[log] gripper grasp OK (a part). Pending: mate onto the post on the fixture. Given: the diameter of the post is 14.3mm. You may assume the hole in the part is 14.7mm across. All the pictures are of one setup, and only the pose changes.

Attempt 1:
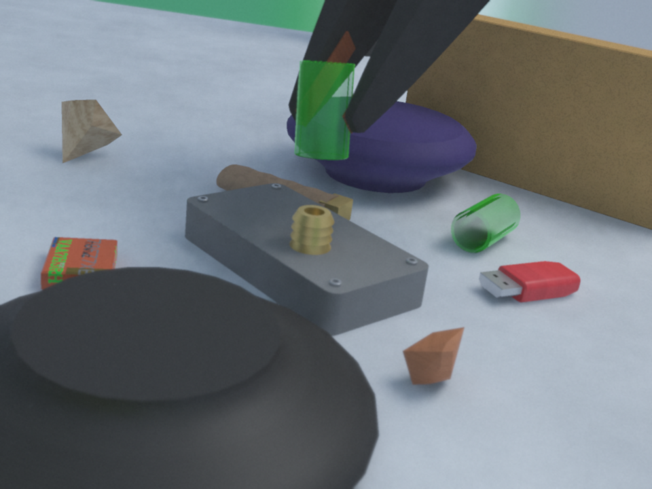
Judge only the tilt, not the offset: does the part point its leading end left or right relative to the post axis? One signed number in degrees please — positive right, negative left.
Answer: 3
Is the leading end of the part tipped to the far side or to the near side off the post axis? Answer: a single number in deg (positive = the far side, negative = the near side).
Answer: -10
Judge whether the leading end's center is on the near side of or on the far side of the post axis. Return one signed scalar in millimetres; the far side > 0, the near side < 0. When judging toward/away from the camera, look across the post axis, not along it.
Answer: 0.0
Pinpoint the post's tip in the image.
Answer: (314, 211)
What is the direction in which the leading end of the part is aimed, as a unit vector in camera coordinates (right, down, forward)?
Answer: [-0.07, 0.97, 0.23]

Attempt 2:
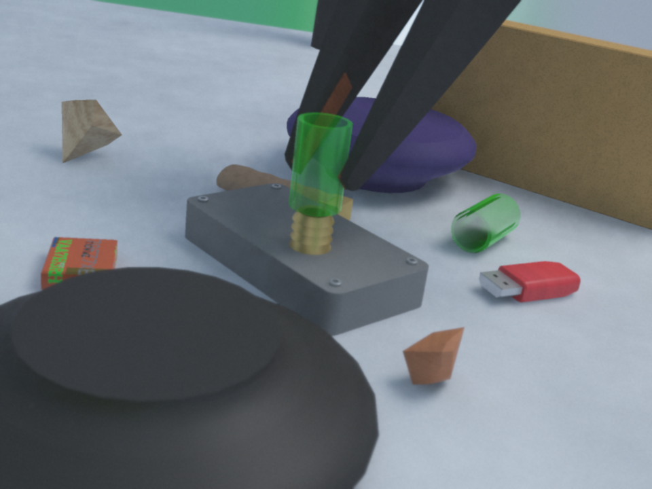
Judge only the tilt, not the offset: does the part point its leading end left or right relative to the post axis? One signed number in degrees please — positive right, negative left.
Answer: 0
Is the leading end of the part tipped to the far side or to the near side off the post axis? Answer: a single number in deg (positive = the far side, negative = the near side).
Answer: 0
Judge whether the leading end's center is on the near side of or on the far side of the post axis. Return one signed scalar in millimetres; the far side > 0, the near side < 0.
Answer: 0.0
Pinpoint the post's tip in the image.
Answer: (314, 211)
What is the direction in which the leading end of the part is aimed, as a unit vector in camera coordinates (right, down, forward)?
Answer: [-0.12, 0.91, 0.40]

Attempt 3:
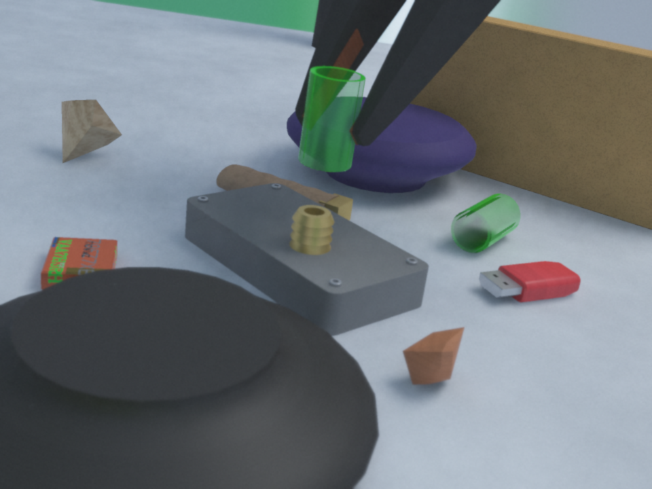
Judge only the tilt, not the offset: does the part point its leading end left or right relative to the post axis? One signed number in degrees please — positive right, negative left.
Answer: -2
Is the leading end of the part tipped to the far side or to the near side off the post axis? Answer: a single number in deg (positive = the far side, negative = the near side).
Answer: 1
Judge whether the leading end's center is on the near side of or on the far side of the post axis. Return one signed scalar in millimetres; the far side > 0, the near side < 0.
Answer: 2.3
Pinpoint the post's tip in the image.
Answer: (314, 211)
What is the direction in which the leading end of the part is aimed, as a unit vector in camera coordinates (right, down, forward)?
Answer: [-0.14, 0.90, 0.42]

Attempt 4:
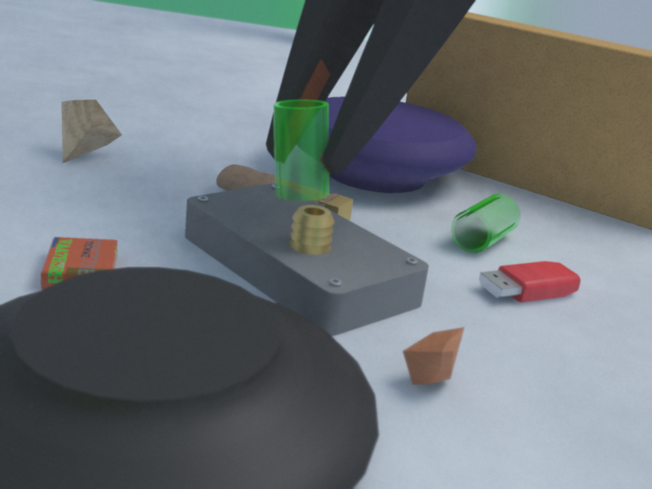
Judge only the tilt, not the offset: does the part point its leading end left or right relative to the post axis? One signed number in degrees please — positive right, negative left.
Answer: 7
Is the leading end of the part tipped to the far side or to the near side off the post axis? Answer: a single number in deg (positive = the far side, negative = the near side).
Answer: -5
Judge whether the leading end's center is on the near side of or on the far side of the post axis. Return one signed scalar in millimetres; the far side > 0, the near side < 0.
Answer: -2.2
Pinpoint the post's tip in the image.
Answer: (314, 211)
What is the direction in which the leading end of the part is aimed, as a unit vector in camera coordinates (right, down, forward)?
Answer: [0.01, 0.95, 0.31]

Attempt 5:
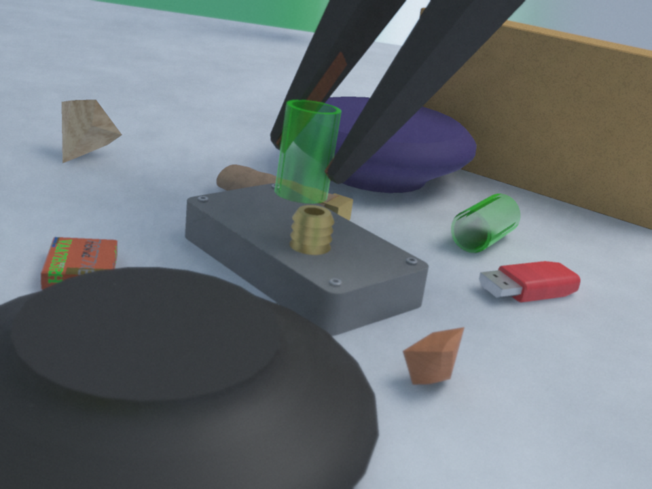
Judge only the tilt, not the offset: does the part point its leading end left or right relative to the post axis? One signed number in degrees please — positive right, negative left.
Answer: -2
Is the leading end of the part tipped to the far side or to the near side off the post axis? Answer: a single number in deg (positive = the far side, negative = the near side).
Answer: -3
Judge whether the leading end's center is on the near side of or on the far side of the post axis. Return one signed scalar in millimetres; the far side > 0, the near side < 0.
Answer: -0.7
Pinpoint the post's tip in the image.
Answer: (314, 211)
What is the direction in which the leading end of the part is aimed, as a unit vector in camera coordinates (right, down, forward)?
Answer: [-0.15, 0.92, 0.35]

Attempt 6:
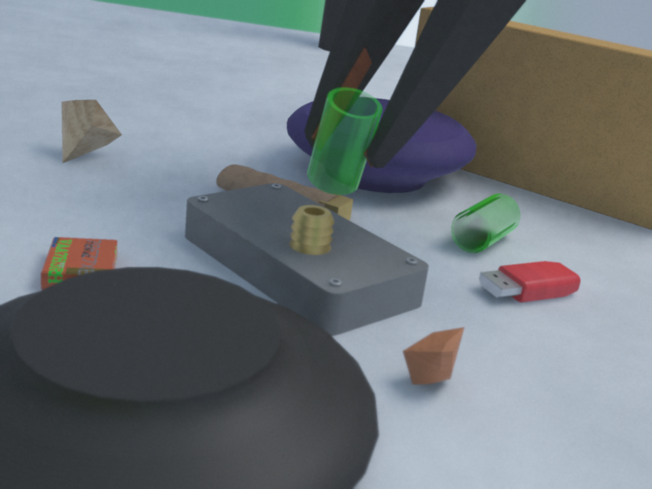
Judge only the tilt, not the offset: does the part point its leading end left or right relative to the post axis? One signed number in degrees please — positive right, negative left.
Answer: -7
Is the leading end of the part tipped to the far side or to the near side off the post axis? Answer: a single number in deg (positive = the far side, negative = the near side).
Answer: 16
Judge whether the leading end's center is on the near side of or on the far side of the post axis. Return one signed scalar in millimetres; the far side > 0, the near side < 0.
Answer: 2.9
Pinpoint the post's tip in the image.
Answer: (314, 211)
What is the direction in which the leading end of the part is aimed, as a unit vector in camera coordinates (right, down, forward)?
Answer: [-0.23, 0.74, 0.63]

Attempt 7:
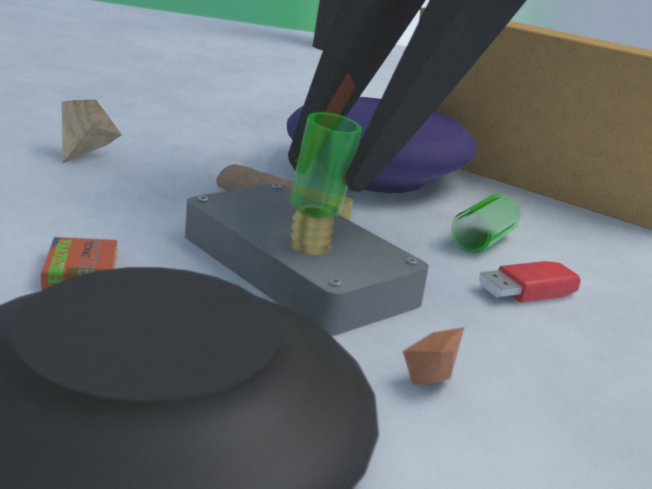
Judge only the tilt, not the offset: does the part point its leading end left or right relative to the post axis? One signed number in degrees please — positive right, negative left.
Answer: -6
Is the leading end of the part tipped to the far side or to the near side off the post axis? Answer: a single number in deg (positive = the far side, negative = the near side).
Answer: 3
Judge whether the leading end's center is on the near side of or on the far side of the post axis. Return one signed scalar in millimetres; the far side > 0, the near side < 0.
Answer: -0.1
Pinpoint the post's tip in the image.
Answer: (314, 211)
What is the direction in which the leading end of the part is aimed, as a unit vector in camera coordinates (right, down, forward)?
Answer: [-0.22, 0.87, 0.45]

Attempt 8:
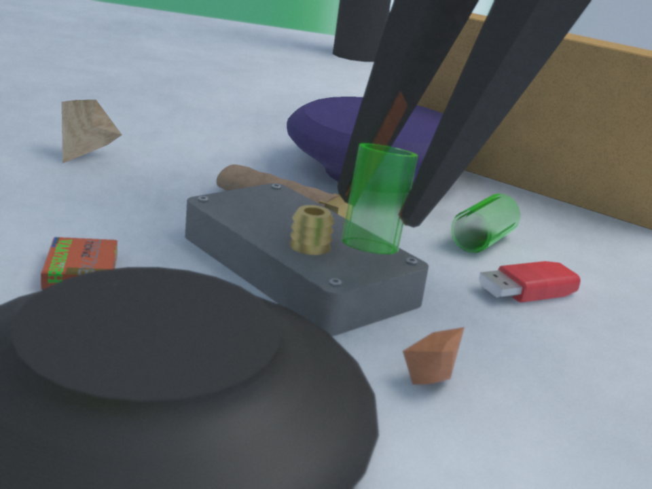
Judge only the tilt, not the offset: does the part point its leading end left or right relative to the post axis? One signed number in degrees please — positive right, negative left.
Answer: -3
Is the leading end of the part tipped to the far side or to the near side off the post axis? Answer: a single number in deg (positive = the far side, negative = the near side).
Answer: -10
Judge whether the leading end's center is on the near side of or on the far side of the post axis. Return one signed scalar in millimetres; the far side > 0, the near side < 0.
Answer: -26.5
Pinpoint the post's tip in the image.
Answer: (314, 211)
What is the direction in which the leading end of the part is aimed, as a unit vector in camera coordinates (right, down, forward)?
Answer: [-0.18, 0.96, 0.24]
